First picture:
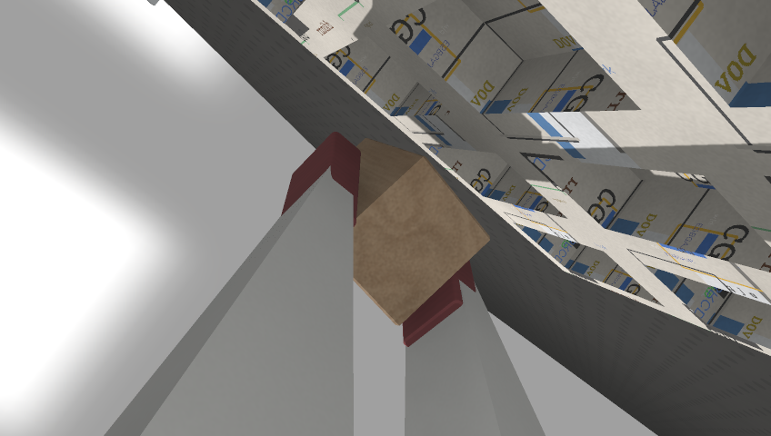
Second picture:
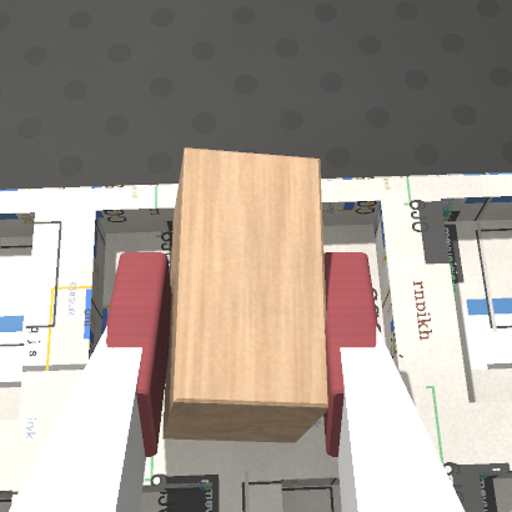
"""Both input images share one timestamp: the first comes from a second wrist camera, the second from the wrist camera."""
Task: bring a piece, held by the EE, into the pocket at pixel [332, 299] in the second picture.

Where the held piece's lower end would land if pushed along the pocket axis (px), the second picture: [233, 342]
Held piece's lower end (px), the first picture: [422, 181]
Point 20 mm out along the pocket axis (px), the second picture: [339, 270]
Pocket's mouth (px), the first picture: [380, 82]
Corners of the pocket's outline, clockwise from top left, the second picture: [268, 204], [380, 200], [402, 405], [278, 409]
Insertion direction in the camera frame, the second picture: [0.00, 0.41, 0.91]
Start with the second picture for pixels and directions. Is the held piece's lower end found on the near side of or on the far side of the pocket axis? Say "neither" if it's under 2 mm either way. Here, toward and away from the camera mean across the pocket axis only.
Near side
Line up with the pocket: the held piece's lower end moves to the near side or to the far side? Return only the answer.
Far side
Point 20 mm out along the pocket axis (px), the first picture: [336, 139]
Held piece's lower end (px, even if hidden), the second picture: [231, 324]
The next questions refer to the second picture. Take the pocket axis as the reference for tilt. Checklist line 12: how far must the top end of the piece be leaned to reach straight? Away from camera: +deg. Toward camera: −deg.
-3.5°
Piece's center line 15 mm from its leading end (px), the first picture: [382, 218]
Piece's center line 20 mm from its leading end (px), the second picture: [244, 290]
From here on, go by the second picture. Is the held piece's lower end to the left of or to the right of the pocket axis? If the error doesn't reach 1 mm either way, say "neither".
Left
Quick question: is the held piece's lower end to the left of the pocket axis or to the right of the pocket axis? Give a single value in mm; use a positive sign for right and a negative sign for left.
-23
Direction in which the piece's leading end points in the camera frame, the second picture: [-0.16, 0.45, 0.88]
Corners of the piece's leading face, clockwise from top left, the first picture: [368, 138], [425, 156], [489, 236], [420, 199]
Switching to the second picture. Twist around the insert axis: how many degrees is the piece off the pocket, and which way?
2.2°, clockwise
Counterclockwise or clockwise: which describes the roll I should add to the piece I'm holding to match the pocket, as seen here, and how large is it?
Counterclockwise, 2.2°.
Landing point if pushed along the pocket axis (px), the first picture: [455, 138]
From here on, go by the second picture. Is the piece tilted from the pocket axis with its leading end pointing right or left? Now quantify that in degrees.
9.2 degrees left
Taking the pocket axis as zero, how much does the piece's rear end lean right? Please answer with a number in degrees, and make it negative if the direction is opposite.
9.2
